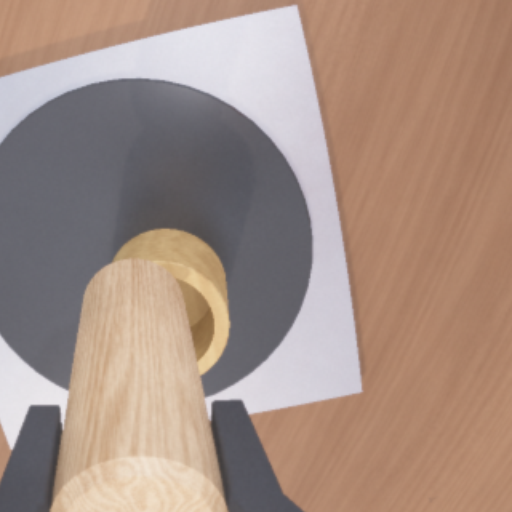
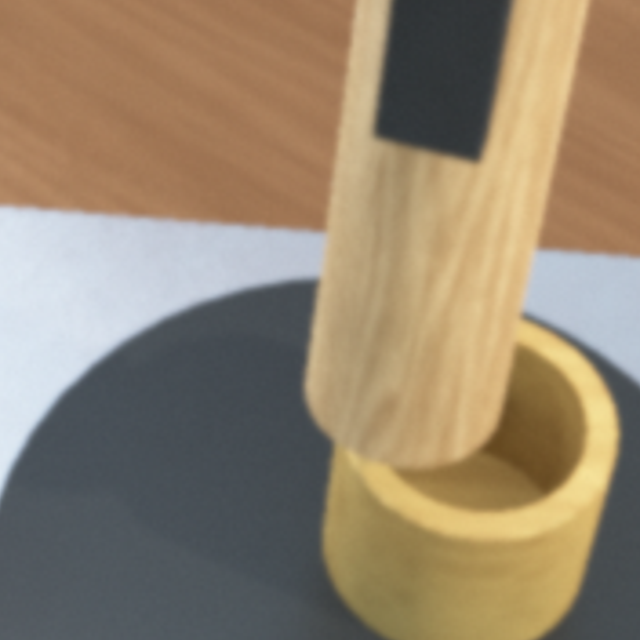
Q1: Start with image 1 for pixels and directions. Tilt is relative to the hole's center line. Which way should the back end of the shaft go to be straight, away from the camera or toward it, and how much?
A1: Away from the camera, 2 degrees.

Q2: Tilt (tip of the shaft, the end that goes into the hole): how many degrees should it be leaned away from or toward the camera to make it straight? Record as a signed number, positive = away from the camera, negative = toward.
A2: -2°

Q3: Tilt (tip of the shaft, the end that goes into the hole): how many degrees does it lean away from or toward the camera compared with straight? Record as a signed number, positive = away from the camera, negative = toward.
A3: 2°

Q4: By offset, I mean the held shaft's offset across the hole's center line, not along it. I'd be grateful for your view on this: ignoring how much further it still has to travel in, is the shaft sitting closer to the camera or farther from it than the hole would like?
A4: closer

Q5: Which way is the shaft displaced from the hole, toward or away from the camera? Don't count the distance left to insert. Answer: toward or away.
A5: toward

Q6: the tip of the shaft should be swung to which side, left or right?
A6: right

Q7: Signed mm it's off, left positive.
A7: 9 mm

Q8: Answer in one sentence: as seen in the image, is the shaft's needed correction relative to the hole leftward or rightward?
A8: Its needed correction is rightward.
